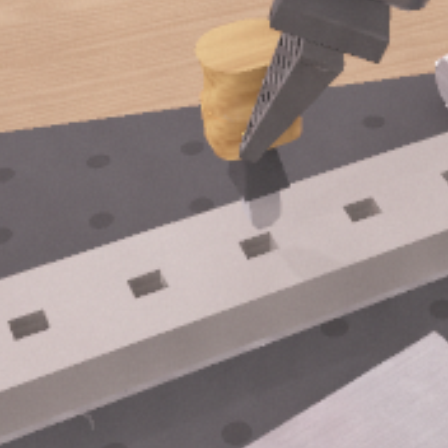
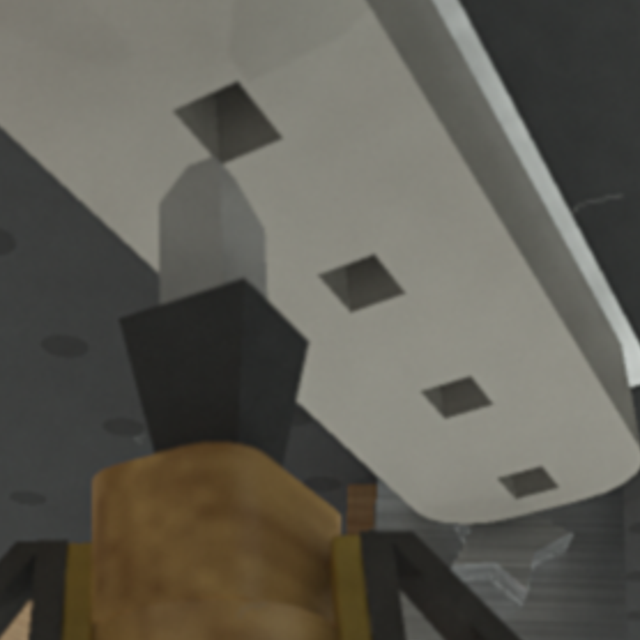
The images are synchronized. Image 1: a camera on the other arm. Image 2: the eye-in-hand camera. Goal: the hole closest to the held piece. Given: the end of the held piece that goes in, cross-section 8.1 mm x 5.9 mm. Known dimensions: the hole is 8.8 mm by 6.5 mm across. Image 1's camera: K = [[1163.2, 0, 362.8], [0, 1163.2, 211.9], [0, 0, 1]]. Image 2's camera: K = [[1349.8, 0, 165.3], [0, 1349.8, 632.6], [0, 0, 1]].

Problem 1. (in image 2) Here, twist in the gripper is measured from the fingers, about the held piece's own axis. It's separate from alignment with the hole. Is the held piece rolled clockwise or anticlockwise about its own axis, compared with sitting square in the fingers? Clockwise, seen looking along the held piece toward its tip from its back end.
anticlockwise
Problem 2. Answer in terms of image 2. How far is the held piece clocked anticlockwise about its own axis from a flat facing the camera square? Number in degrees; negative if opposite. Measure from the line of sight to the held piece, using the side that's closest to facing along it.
+28
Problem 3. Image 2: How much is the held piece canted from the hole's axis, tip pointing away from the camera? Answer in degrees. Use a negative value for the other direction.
-3
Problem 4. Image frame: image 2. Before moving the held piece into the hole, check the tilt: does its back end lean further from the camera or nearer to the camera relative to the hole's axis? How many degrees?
further, 3°
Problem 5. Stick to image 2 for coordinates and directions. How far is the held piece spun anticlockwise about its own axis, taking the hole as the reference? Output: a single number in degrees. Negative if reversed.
0
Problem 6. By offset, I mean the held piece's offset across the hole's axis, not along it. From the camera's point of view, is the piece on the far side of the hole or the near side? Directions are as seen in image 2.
The near side
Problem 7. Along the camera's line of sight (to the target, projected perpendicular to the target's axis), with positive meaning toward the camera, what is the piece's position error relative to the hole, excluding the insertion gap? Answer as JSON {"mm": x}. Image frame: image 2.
{"mm": 1.4}
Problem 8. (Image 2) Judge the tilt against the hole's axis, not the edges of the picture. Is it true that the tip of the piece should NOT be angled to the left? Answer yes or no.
no
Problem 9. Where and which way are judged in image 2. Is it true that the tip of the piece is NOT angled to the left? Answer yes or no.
yes
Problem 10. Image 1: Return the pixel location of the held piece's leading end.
(263, 224)
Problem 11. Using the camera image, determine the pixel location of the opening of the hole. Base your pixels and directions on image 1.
(258, 245)
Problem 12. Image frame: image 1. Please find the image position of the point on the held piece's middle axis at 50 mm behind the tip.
(246, 66)
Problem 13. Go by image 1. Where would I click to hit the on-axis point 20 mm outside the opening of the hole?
(255, 190)
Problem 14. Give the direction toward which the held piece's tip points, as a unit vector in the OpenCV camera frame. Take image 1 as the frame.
[0.02, 0.71, 0.70]
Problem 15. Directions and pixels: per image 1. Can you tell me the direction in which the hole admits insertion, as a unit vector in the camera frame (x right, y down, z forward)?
[-0.03, 0.69, 0.72]
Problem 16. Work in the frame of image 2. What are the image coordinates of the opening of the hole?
(228, 124)
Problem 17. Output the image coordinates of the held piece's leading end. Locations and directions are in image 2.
(211, 171)
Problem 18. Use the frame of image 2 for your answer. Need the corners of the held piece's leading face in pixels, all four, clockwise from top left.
(187, 165), (214, 155), (234, 177), (208, 187)
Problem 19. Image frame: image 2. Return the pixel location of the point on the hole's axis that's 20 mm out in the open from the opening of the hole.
(243, 319)
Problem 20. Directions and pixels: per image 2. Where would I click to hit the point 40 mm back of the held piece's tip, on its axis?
(223, 613)
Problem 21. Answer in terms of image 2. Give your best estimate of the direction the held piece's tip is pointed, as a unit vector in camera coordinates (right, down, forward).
[-0.01, -0.96, 0.29]
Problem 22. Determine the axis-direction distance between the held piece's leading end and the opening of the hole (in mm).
5.9 mm
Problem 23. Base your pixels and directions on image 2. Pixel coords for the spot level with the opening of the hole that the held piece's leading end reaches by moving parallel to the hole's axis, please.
(207, 116)
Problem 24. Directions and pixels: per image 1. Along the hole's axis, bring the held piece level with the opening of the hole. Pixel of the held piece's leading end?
(264, 240)
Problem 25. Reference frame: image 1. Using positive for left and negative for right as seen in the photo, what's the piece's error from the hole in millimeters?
-1.5 mm
